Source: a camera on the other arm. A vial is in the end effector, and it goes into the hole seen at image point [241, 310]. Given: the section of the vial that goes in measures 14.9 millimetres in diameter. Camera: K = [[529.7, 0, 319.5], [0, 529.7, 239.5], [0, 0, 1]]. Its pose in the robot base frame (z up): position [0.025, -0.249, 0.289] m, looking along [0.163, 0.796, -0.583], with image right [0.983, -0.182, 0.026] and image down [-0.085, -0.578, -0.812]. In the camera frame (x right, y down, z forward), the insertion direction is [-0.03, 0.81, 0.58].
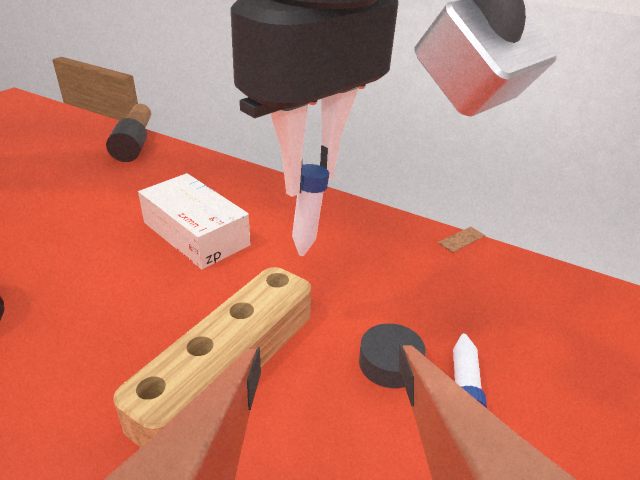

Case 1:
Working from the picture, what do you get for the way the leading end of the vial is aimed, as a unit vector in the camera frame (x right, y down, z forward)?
[-0.13, 0.83, 0.54]
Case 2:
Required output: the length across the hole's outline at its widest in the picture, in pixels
25 px
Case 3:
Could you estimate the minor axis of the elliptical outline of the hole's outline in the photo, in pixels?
17 px
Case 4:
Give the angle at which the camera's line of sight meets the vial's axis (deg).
55°
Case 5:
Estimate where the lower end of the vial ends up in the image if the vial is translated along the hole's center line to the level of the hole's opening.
(301, 292)
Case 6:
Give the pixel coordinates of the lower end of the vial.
(301, 254)
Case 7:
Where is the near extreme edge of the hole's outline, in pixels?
(241, 319)
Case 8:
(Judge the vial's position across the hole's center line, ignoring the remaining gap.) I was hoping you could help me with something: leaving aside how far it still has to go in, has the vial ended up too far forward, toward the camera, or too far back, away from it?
back
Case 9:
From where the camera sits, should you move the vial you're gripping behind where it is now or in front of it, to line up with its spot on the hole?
In front
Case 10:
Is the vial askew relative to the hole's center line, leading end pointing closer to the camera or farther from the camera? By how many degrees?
Closer, 2°
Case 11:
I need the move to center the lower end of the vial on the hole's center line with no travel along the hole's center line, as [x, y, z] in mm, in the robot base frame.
[-39.9, -11.2, 0.0]
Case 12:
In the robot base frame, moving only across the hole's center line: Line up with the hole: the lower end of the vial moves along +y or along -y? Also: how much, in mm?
-y, 11.2 mm
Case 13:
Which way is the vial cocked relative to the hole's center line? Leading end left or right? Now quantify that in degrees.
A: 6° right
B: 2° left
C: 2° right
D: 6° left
D
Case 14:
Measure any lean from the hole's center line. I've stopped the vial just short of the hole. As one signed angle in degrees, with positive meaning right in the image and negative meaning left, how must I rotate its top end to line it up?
-6°
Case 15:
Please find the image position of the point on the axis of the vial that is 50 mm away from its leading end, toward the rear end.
(311, 183)
